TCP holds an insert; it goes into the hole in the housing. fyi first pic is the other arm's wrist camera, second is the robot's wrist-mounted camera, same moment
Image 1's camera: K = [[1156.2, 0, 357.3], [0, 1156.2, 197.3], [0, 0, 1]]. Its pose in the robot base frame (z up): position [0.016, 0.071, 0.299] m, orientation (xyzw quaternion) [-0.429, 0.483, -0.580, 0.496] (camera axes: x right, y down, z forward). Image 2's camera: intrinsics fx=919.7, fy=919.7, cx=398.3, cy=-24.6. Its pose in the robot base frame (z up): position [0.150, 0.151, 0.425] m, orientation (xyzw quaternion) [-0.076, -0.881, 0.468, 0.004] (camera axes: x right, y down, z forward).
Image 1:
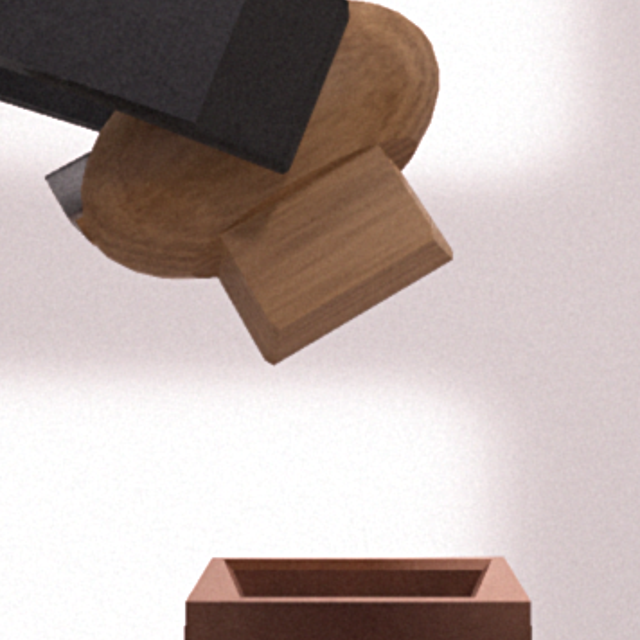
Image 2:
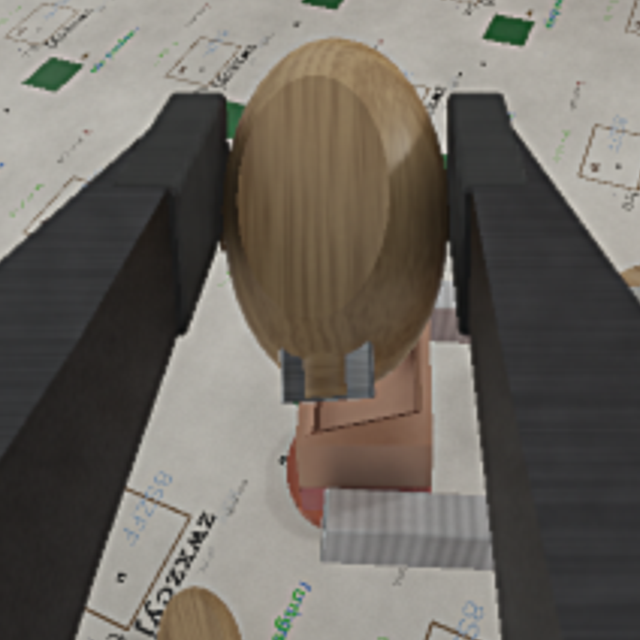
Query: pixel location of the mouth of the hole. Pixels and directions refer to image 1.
(357, 577)
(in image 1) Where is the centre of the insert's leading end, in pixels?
(361, 298)
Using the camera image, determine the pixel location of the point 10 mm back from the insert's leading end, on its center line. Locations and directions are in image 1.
(317, 227)
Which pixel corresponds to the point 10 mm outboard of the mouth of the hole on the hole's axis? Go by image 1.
(357, 487)
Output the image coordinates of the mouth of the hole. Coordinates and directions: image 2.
(367, 345)
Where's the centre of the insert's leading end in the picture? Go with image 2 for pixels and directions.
(378, 227)
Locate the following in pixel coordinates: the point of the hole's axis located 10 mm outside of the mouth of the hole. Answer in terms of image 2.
(366, 311)
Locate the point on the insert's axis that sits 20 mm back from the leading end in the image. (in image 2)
(342, 207)
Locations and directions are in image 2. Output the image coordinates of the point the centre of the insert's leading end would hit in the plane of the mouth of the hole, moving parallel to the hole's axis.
(380, 343)
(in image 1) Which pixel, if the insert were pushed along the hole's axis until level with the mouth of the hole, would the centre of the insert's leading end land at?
(361, 582)
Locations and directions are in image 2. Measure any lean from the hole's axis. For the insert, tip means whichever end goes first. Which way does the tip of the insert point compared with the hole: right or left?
Right
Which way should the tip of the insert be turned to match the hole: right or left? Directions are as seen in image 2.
Left
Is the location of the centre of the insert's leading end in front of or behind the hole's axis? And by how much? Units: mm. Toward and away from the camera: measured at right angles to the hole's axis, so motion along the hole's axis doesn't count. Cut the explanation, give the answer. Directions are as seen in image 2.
behind, 0.3 mm
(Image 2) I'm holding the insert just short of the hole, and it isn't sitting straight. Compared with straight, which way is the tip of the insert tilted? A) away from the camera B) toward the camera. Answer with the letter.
A
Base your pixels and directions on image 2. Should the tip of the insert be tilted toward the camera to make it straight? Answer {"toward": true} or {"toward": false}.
{"toward": true}
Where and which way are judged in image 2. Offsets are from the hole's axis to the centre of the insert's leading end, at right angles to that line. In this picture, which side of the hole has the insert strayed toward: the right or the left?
It has strayed toward the right.
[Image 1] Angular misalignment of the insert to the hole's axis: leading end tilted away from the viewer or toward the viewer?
toward
